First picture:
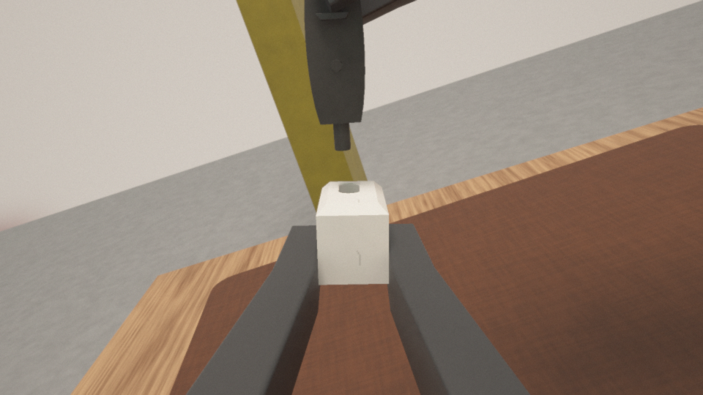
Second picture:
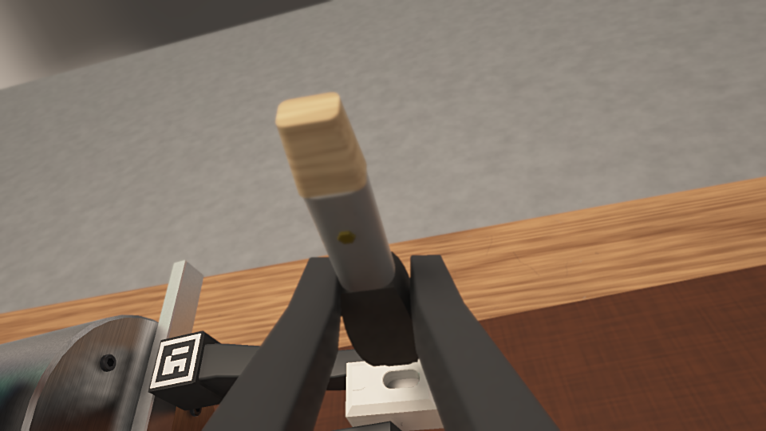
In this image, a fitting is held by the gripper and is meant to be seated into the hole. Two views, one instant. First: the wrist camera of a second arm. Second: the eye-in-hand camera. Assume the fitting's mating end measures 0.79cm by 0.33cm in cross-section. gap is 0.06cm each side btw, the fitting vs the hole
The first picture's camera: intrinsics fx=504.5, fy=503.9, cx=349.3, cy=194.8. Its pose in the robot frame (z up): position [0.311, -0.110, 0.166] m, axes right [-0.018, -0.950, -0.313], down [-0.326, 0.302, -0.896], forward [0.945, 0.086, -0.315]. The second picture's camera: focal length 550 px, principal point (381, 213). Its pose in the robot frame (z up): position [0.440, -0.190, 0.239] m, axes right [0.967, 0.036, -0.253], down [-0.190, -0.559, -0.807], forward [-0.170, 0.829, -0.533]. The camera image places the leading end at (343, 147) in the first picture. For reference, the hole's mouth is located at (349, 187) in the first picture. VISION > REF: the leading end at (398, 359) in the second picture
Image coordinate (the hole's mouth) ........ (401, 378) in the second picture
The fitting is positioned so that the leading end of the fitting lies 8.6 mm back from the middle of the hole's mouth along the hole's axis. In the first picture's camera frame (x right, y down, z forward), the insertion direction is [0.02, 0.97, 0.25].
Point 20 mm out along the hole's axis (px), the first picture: (347, 93)
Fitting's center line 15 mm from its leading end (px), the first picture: (338, 75)
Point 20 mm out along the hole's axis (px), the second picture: (387, 342)
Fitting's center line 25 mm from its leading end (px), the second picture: (378, 302)
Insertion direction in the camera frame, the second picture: [0.17, 0.62, 0.77]
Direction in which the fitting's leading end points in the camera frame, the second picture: [0.19, 0.65, 0.74]
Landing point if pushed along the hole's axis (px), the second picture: (404, 373)
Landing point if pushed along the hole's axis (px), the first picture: (343, 187)

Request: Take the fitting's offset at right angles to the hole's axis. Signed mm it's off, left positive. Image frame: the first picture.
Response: 1 mm

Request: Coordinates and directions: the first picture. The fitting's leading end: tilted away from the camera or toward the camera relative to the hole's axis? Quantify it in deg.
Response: 1° away

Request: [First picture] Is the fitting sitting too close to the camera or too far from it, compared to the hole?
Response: Too far

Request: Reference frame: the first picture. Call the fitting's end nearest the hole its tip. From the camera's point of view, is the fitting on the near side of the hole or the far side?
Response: The far side.

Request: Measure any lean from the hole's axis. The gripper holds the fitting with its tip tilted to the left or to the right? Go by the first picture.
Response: The tip is tilted to the right.

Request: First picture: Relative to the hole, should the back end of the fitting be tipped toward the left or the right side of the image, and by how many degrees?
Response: Toward the right side, 3 degrees
